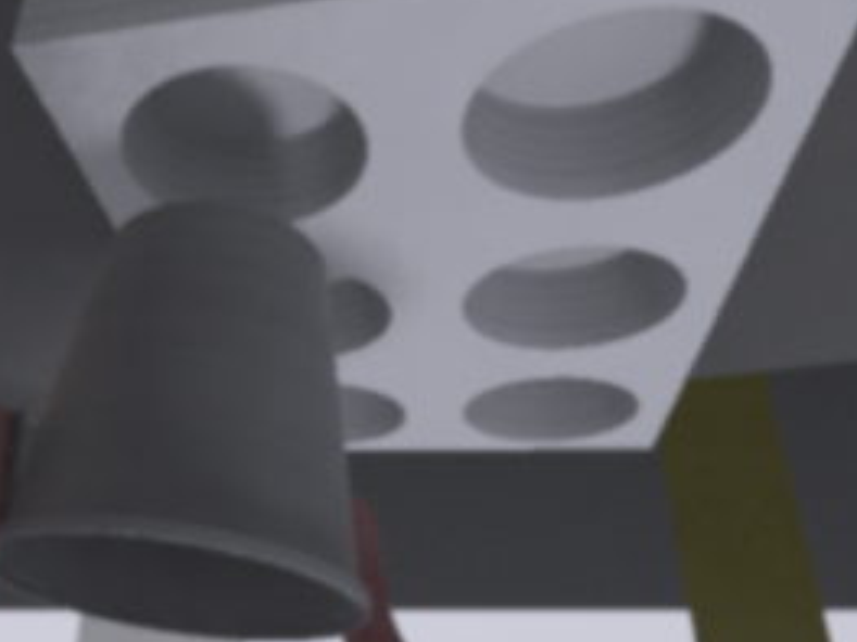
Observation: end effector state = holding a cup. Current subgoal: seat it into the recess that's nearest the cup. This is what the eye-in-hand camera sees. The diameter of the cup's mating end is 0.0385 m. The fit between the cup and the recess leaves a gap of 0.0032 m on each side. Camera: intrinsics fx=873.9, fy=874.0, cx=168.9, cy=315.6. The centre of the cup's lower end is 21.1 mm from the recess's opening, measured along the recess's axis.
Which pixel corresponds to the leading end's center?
(216, 269)

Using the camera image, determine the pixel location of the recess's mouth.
(242, 155)

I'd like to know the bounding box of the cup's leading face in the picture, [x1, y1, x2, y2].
[109, 200, 327, 325]

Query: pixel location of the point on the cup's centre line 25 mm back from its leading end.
(198, 397)

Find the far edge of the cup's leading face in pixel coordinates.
(212, 324)

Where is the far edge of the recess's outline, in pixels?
(235, 226)

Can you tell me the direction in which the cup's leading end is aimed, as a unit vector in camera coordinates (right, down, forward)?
[0.15, -0.85, 0.50]

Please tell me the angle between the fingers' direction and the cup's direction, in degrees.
12

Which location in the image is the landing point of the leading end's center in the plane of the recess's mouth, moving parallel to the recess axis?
(225, 174)

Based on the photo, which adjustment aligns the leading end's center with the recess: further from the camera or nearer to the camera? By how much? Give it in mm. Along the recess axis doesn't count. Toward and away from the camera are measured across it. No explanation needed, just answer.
6 mm nearer

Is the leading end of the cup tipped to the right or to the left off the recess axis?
right

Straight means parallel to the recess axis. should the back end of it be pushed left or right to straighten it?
right

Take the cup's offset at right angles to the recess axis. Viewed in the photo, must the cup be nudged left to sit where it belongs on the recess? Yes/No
No

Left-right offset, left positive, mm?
3 mm

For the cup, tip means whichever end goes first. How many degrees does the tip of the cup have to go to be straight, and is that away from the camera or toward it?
2°, toward the camera

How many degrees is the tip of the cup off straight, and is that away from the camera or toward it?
2°, away from the camera
